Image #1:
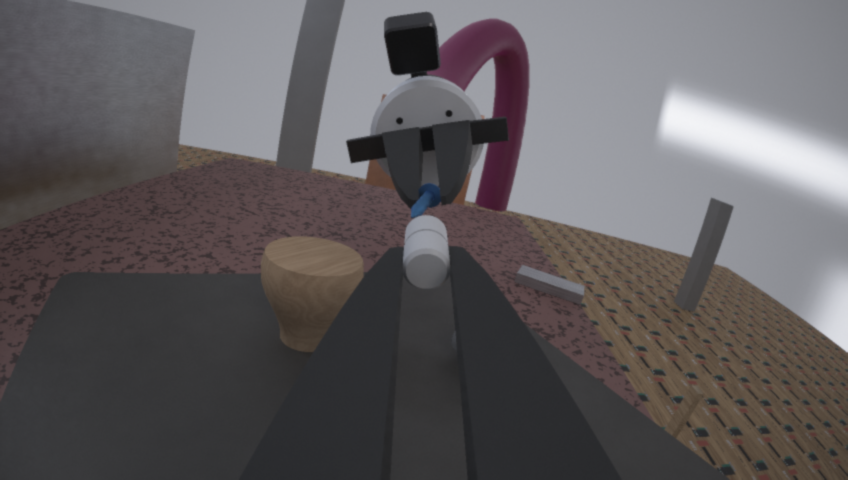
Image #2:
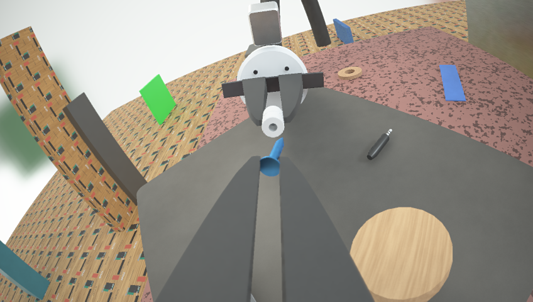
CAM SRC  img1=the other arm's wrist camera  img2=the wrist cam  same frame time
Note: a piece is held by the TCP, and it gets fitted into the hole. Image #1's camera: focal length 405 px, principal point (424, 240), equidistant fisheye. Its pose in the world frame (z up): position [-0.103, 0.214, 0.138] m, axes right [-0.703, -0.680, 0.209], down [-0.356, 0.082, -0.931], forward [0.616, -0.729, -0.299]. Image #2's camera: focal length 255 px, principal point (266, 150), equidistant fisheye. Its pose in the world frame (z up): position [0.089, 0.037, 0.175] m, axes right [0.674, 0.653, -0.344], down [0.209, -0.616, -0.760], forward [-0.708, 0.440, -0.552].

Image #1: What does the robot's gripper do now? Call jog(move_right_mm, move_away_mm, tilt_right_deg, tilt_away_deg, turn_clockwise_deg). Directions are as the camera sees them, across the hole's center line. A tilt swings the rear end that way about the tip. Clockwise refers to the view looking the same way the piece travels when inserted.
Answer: jog(5.1, -1.0, -15, -3, 0)
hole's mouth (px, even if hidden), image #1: (426, 233)
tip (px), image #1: (411, 217)
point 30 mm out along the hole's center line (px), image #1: (425, 200)
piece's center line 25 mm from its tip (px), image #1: (428, 197)
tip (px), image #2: (282, 137)
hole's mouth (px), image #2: (273, 127)
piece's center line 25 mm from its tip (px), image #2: (271, 162)
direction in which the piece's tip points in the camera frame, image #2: [0.26, -0.52, 0.81]
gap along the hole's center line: 15.0 mm
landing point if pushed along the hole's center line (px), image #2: (281, 127)
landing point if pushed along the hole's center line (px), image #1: (410, 235)
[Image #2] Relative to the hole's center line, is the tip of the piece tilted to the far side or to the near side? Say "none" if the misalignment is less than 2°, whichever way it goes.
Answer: near side
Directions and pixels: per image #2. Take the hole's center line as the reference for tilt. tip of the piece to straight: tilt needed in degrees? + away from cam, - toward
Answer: +5°
